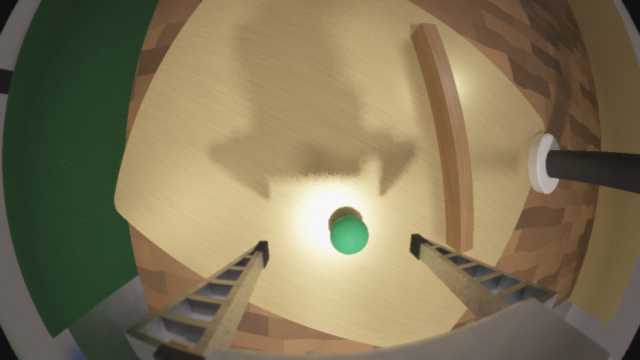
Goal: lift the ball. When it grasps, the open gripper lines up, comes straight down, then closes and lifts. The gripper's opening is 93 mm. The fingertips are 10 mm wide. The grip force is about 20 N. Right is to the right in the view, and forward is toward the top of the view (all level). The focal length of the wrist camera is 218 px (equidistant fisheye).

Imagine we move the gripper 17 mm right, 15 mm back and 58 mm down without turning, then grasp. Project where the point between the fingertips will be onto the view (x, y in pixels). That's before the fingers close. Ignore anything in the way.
(352, 237)

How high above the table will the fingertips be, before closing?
20 mm

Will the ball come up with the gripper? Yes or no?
Yes

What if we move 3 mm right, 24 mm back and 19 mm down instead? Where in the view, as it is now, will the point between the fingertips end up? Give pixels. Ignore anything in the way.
(341, 267)

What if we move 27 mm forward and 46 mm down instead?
(335, 194)

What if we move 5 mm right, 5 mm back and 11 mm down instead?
(347, 248)
